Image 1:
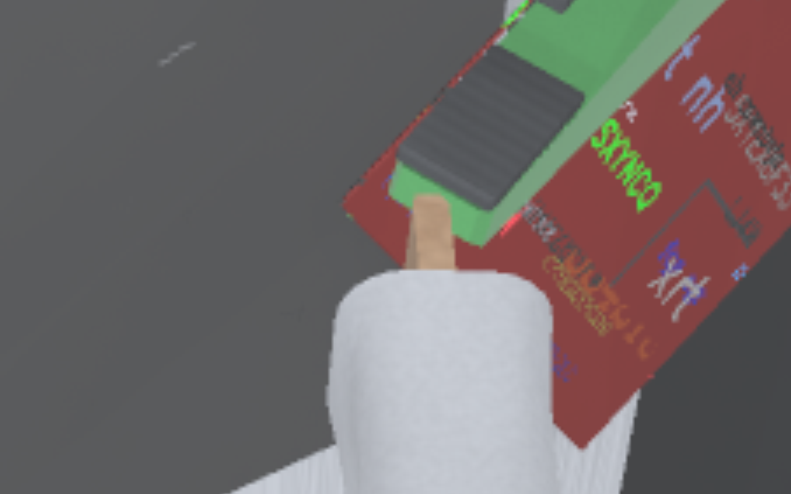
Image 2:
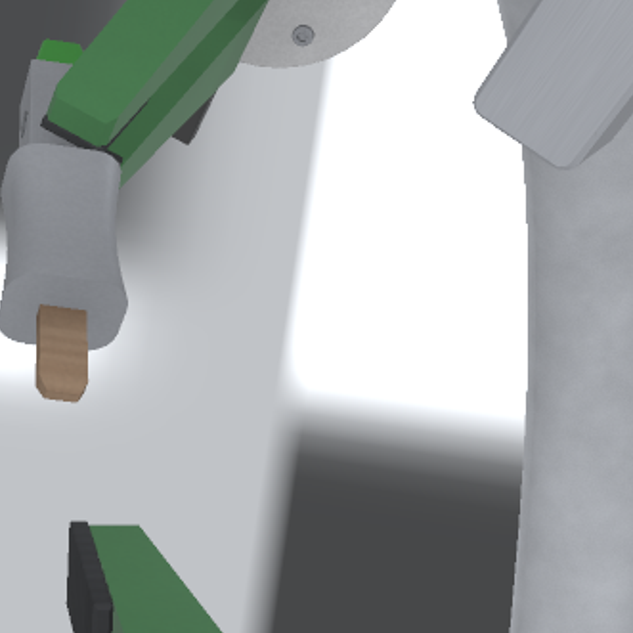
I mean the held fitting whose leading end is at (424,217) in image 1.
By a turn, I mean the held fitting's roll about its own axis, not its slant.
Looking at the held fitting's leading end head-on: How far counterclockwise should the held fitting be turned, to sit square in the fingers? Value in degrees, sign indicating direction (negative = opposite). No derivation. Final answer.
-4.8

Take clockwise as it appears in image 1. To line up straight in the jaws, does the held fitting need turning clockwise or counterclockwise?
Counterclockwise
